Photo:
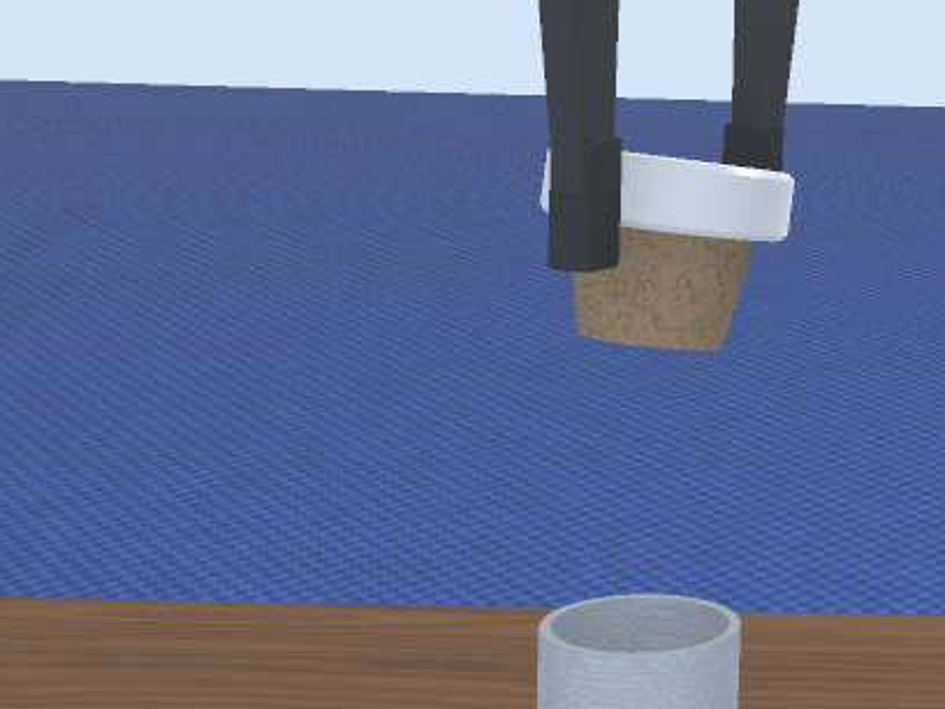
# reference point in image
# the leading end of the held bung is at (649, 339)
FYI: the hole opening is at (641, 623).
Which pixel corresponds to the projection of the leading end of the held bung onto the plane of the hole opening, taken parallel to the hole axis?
(640, 622)

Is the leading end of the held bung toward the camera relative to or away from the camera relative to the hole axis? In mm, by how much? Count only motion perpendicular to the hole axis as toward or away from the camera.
Away, 0.9 mm

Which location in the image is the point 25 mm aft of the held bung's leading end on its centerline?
(670, 184)

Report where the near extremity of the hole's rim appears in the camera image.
(640, 652)

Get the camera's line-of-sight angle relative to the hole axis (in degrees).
72°

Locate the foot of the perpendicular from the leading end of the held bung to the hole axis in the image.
(649, 340)

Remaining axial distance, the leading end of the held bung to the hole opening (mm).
46.2 mm

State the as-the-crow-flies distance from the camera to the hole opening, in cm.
33.8 cm

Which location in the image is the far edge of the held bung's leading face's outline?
(649, 332)

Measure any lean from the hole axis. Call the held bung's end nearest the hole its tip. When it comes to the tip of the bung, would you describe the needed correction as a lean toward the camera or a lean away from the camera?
Away

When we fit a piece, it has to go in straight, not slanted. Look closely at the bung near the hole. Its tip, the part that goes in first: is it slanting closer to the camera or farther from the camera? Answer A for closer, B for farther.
A

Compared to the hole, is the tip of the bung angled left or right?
Left.
